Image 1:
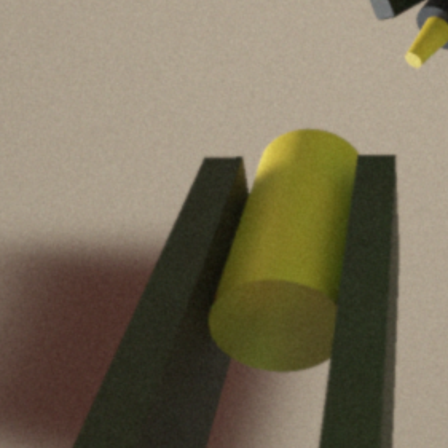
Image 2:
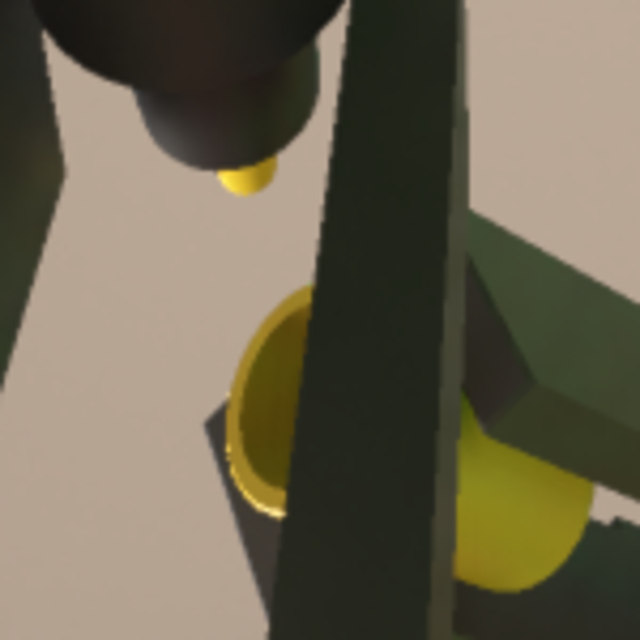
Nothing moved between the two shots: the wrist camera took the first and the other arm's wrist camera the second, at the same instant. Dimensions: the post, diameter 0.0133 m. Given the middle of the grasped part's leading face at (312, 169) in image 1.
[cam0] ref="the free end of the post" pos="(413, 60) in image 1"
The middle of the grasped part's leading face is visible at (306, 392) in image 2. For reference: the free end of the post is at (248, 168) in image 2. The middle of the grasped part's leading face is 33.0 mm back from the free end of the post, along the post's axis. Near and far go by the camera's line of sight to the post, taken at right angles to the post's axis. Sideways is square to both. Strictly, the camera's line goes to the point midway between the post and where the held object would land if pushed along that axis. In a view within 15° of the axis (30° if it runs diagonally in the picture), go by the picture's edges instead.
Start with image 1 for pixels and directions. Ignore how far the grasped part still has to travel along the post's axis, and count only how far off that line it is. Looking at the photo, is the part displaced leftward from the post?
Yes
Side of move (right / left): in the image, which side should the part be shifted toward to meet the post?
Right
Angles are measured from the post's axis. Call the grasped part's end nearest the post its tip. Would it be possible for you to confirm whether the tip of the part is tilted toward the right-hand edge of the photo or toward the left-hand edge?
It is tilted toward the left-hand edge.
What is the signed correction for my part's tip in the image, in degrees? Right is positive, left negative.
19.2°
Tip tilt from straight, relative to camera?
29.6° away from the camera.
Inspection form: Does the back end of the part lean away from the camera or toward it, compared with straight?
The back end leans 29.6° toward the camera.
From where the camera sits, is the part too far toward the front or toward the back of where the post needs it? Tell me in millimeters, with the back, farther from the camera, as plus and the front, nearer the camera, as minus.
-2.4 mm
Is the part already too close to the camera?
Yes
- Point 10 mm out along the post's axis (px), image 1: (386, 91)
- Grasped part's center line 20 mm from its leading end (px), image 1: (292, 262)
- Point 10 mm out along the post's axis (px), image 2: (262, 234)
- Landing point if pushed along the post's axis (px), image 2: (266, 199)
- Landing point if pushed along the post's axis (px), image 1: (412, 51)
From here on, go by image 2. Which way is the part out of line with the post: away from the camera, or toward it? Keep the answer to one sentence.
It is out of line toward the camera.
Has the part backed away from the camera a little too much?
No
